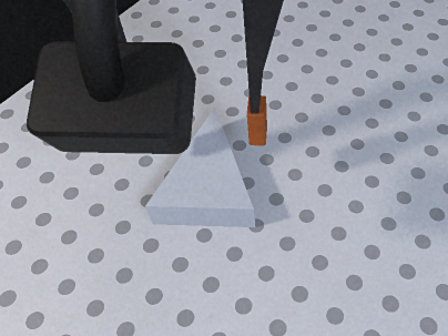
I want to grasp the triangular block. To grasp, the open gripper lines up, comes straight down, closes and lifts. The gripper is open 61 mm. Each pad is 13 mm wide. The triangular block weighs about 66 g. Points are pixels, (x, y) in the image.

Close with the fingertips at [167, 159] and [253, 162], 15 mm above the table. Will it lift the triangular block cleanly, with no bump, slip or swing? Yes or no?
Yes
